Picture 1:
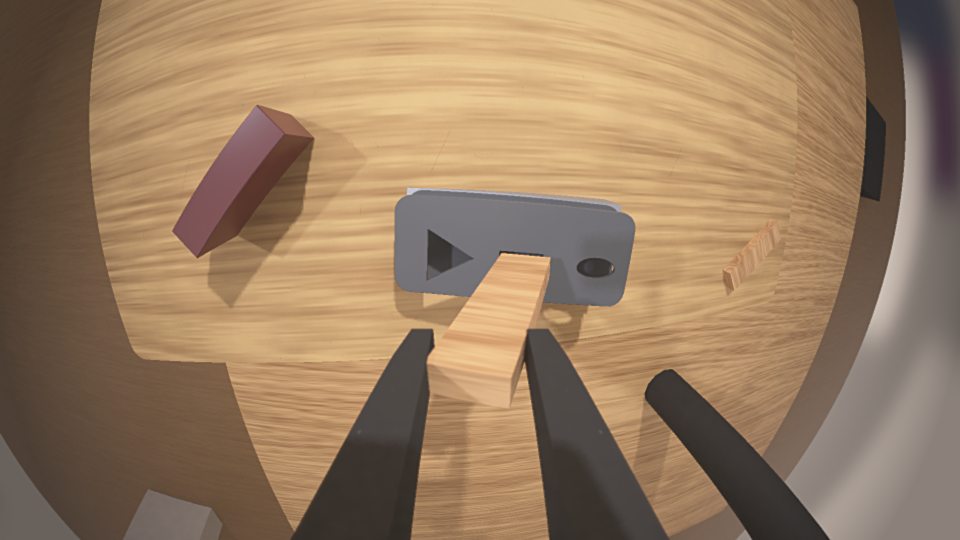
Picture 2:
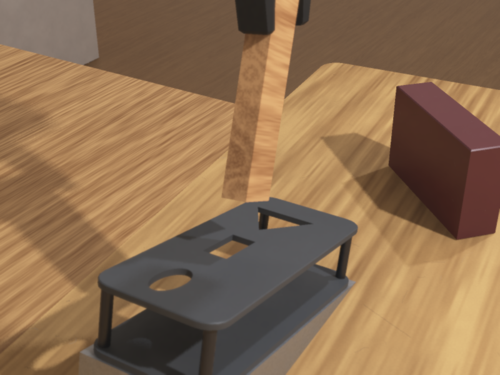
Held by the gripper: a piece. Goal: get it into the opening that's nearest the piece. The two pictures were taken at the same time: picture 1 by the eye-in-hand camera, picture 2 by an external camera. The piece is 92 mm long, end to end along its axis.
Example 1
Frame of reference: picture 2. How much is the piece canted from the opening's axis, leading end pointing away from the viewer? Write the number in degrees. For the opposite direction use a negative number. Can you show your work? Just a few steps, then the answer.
If it were straight, the piece would be seen about 71° from end-on
It's seen about 85° from end-on
Its tail end leans 85 - 71 = 14° away from the viewer, so its leading end points toward the viewer
Answer: -14
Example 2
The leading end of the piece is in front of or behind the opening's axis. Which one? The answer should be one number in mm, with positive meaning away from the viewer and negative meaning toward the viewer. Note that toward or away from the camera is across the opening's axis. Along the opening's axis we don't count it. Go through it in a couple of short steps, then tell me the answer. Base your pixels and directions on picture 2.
Picture 2: leading end at (245, 199), opening at (229, 246)
Picture 1: leading end at (525, 265), opening at (520, 262)
Let g be the gap along the axis, d the offset away from picture 2's camera, and s the offset to the right in picture 2
s ≈ 4.3 mm
In picture 2 it looks 20.4 mm out along the axis: 0.92 g + 0.39 d = 20.4
In picture 1 it looks 2.0 mm across the axis (right is positive): -0.98 d - 0.2 s = 2.0
Solving: g = 23.4 mm, d = -2.9 mm
Answer: -2.9
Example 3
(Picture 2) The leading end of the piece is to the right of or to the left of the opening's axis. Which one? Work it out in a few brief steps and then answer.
Leading end at (245, 199), opening at (229, 246)
Gap along the axis ≈ 23.4 mm
Pushed straight in, it lands at (239, 250)
Its miss has a component of 10.0 px to the right
Scale that way ≈ 2.32 px/mm
Offset = 10.0 / 2.32 = 4.3 mm
Answer: Right
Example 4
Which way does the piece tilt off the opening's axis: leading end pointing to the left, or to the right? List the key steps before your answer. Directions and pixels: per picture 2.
Leading end at (245, 199)
50 mm back along its center line: (263, 80)
If it were straight, that would be at (260, 81)
The difference has a component of 3.2 px to the right
At about 2.46 px/mm, that's 3.2 / 2.46 = 1.3 mm
Its tail end leans asin(1.3 / 50) = 1° that way, so its leading end points to the left
Answer: Left
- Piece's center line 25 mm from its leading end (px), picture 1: (515, 286)
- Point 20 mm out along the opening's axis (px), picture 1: (522, 273)
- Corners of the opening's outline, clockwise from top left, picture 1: (499, 250), (543, 254), (541, 273), (497, 270)
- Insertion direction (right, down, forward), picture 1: [0.05, -0.31, 0.95]
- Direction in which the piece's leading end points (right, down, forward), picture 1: [0.28, -0.37, 0.89]
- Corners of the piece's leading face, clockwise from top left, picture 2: (221, 197), (245, 196), (268, 200), (245, 202)
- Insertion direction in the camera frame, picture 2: [-0.12, 0.94, 0.32]
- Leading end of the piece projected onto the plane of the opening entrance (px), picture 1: (522, 253)
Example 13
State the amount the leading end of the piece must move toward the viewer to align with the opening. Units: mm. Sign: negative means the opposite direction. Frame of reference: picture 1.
-4.8
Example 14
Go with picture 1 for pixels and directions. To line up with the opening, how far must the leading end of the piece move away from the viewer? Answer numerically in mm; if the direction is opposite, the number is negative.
4.8
